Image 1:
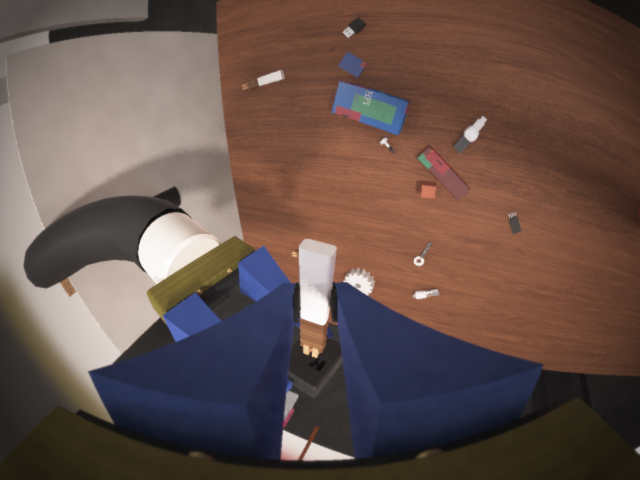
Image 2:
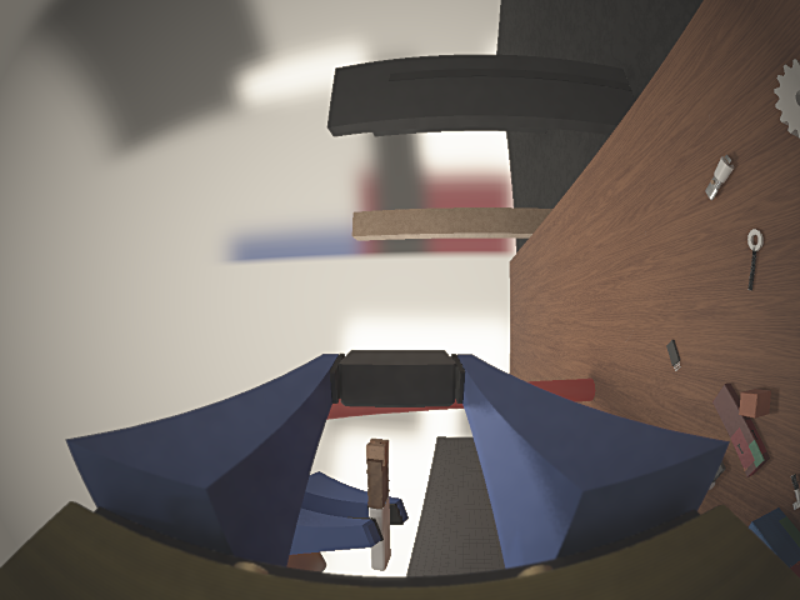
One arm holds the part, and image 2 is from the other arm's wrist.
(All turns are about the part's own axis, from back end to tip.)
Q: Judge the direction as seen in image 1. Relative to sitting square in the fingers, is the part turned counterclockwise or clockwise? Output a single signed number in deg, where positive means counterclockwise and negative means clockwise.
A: -22
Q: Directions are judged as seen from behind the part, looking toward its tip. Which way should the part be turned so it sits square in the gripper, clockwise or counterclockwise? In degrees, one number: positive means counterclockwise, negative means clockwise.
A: 22
